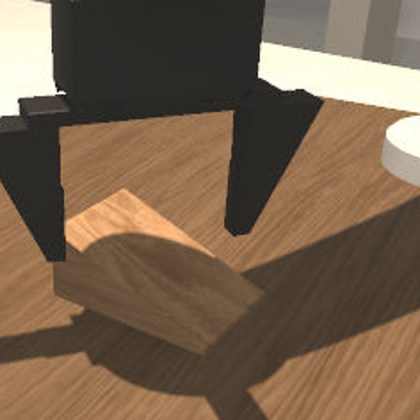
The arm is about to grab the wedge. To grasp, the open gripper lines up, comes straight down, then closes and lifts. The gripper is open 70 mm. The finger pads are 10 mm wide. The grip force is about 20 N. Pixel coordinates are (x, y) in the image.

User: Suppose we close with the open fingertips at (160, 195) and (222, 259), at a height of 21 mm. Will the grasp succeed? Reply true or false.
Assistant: false
